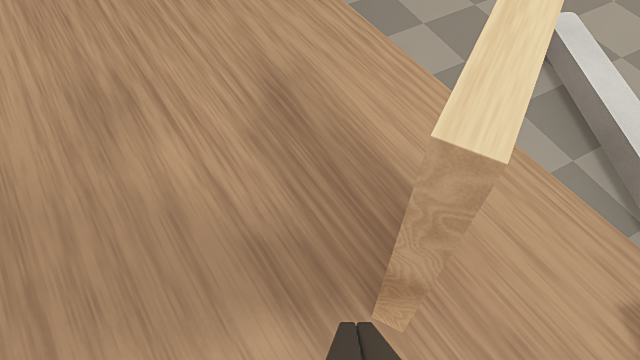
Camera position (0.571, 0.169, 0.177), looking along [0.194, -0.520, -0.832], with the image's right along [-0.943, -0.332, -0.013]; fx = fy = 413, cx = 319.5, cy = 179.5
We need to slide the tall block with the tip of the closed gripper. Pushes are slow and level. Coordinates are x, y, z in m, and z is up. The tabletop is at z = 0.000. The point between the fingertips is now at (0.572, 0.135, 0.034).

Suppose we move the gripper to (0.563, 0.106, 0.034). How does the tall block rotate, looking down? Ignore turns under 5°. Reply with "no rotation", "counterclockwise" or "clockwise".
no rotation

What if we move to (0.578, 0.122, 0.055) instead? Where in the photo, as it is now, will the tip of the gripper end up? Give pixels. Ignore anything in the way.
(354, 273)

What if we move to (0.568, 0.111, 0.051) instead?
(393, 257)

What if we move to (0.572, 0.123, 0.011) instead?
(360, 320)

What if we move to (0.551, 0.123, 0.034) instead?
(427, 323)
